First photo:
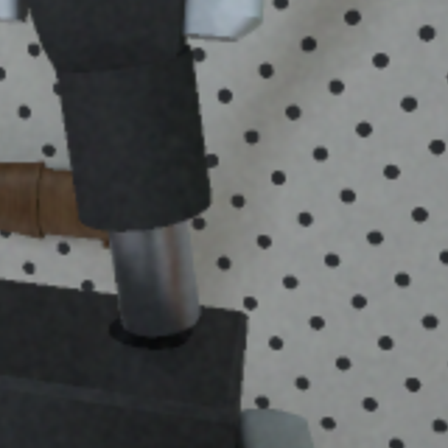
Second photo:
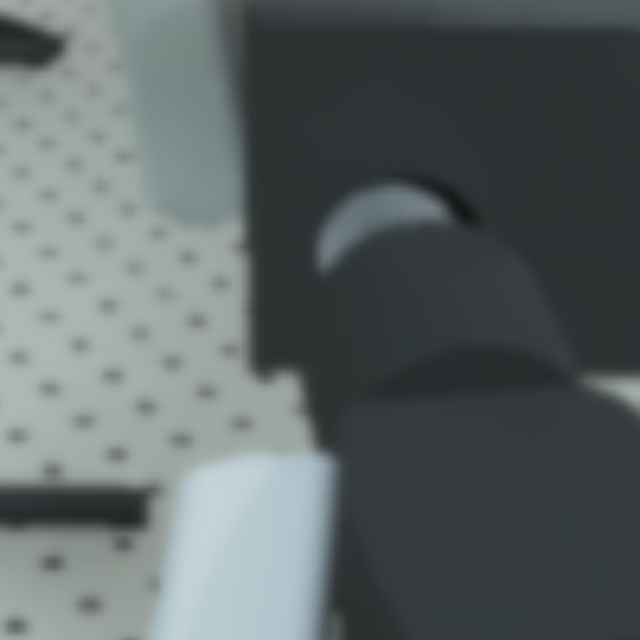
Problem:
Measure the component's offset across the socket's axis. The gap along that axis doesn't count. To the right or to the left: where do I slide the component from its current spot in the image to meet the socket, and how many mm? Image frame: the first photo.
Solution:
To the left, 1.2 mm

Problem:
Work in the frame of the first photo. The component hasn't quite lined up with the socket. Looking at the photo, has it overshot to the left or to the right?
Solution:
It has overshot to the right.

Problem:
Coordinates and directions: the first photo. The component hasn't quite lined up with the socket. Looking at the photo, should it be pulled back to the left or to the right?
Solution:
It should be pulled back to the left.

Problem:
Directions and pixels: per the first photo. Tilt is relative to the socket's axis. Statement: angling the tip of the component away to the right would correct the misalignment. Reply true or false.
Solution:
false
